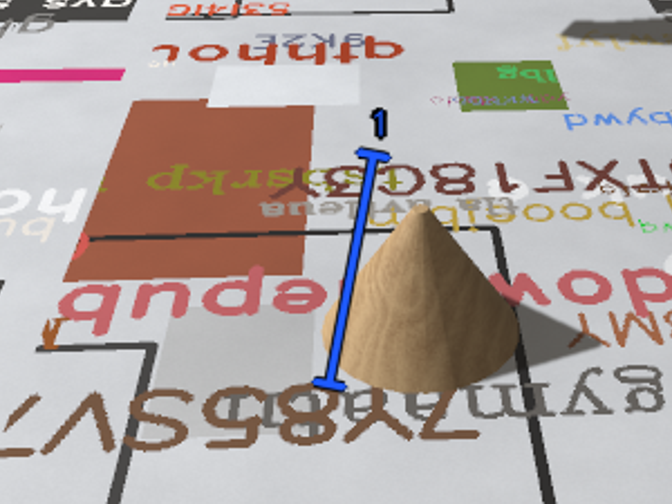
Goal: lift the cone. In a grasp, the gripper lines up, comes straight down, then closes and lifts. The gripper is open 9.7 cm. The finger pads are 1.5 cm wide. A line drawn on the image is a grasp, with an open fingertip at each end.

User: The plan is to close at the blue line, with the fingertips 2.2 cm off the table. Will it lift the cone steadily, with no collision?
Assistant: No.
